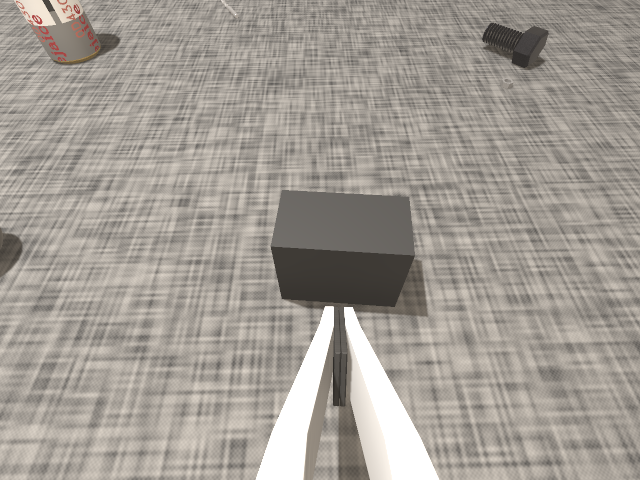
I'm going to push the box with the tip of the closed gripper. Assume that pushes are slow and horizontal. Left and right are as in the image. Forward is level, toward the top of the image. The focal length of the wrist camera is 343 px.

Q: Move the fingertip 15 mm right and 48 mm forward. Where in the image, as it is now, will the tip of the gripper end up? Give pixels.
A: [362, 245]

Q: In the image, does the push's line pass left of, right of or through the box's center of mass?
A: Right of it

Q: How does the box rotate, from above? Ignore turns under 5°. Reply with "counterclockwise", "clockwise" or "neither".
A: counterclockwise

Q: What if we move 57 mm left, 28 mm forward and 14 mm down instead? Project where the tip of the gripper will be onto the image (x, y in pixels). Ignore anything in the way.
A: [232, 291]
